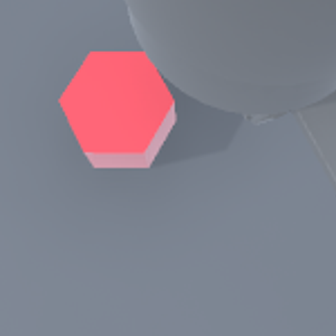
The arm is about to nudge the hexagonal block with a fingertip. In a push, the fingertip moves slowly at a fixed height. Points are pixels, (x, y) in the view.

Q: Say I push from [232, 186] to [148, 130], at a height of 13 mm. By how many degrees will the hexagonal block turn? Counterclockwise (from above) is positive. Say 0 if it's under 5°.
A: 0

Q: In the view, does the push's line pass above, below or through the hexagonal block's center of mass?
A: Through it

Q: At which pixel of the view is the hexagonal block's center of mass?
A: [120, 111]

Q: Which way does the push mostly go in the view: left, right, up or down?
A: left
